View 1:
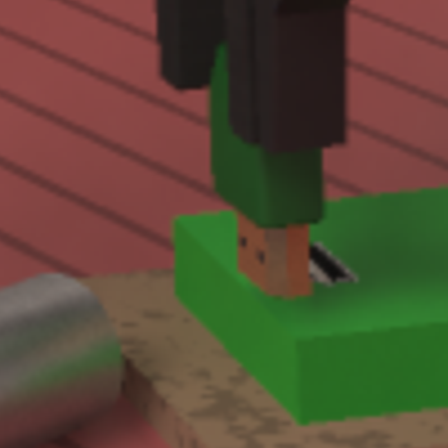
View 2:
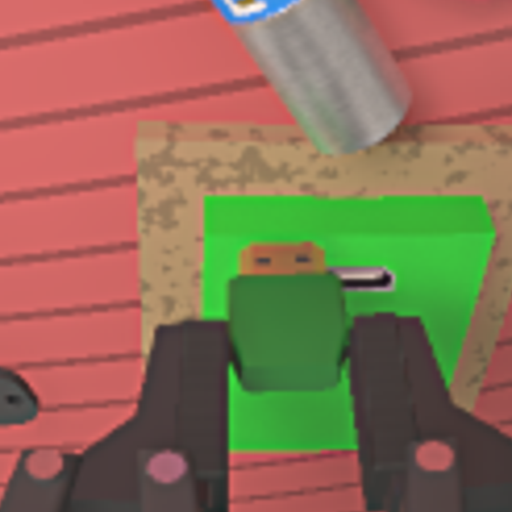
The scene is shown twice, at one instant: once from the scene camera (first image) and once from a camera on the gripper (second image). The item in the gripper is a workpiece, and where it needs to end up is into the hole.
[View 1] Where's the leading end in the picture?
[271, 282]
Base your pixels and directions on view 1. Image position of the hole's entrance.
[314, 264]
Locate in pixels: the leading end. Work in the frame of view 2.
[281, 251]
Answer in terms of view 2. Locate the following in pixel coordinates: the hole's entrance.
[350, 278]
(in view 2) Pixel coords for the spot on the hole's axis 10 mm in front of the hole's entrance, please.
[357, 320]
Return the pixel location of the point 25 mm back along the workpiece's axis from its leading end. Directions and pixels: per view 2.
[289, 368]
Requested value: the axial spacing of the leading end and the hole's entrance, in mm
2.8 mm
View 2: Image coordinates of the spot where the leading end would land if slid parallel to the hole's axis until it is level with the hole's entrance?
[280, 240]
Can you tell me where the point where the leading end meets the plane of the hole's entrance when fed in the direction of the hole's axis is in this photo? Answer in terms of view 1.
[272, 305]
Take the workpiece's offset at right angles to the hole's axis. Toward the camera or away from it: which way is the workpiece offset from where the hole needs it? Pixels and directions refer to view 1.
Toward
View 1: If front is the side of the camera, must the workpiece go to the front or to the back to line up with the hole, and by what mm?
To the back, 15.1 mm.
